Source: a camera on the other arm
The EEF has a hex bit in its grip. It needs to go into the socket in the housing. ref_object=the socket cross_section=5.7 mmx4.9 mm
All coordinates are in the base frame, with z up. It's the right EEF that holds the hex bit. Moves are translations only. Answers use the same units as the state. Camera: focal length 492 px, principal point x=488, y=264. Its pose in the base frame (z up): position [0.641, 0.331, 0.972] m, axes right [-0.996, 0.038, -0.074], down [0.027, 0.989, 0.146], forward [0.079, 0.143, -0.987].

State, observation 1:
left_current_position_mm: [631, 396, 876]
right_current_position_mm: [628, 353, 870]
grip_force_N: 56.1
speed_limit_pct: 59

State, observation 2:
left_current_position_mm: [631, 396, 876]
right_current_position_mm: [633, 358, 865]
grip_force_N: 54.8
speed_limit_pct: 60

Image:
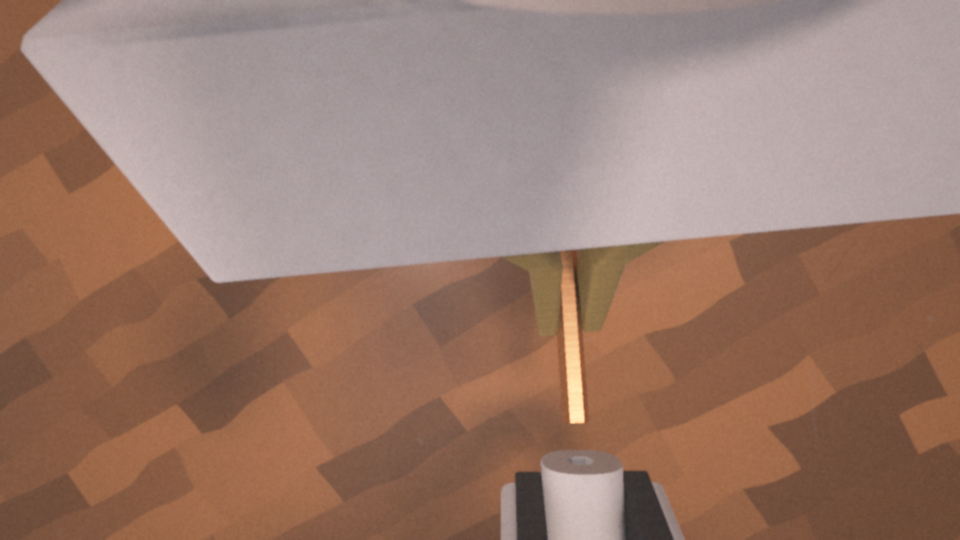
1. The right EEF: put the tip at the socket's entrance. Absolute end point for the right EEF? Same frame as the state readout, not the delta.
[632, 366, 866]

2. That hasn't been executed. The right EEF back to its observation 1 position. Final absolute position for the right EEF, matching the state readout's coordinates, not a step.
[628, 353, 870]
